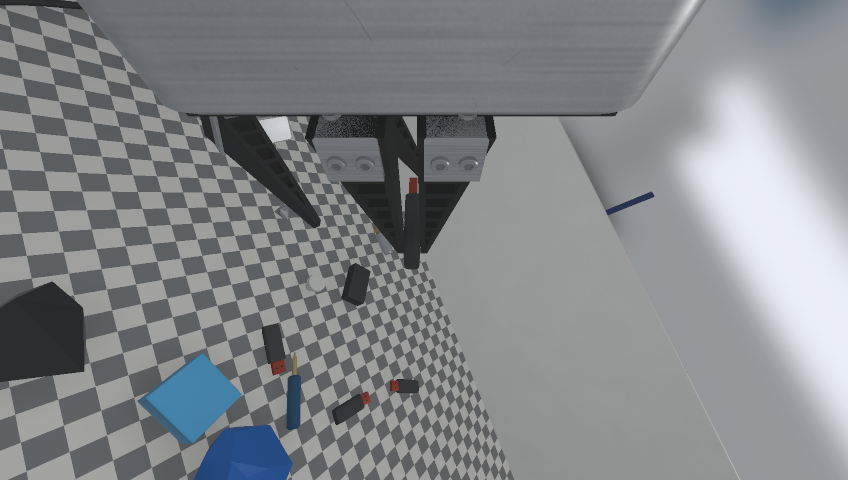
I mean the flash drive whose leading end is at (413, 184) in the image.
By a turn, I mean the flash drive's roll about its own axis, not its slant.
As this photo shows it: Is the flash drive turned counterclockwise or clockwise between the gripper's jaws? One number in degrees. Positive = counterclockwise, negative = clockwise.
-2

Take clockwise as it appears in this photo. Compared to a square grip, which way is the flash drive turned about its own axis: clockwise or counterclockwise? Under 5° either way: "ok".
ok

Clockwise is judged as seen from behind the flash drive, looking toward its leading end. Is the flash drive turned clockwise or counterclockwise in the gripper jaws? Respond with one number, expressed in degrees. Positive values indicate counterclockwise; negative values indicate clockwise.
-2
